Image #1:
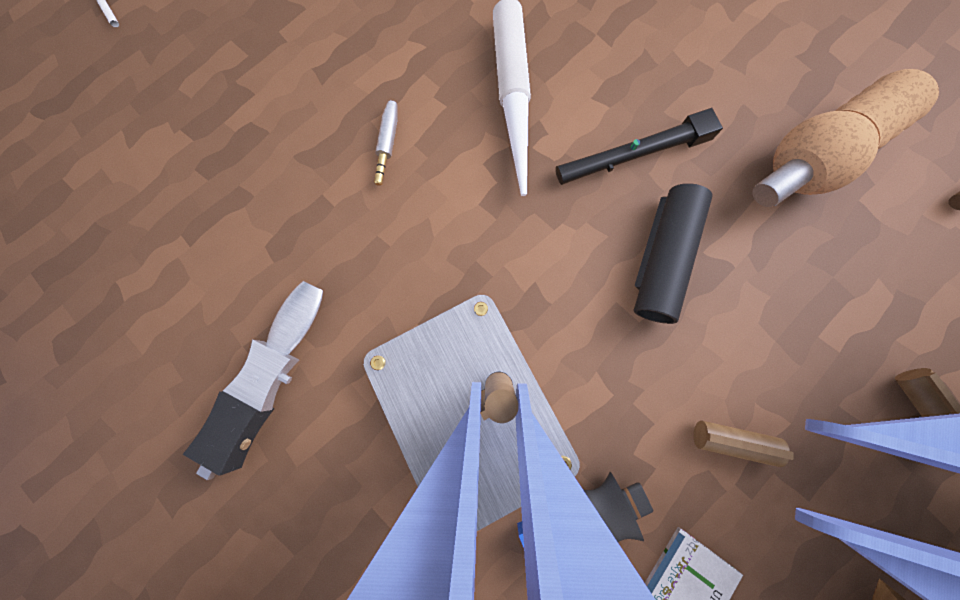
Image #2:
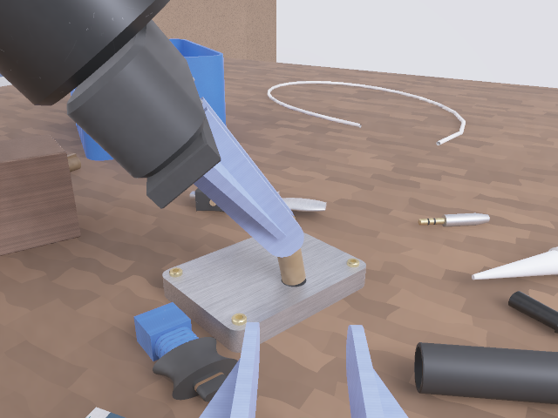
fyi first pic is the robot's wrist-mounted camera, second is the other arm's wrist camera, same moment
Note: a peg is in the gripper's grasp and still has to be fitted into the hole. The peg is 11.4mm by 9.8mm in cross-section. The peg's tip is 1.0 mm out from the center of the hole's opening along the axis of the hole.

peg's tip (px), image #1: (498, 385)
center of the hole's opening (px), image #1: (498, 385)
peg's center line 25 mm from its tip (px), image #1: (501, 404)
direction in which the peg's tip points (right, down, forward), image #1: [0.02, 0.01, 1.00]
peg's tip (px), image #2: (293, 277)
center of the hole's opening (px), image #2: (293, 280)
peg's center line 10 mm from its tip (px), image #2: (290, 257)
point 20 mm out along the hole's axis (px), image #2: (294, 236)
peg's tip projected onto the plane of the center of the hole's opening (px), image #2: (293, 280)
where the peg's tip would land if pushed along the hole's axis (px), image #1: (498, 385)
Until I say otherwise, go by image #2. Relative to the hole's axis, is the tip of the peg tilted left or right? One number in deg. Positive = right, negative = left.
10
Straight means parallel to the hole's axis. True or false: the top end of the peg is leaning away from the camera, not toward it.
False
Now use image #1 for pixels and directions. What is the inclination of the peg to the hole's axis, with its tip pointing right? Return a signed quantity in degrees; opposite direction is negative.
-1
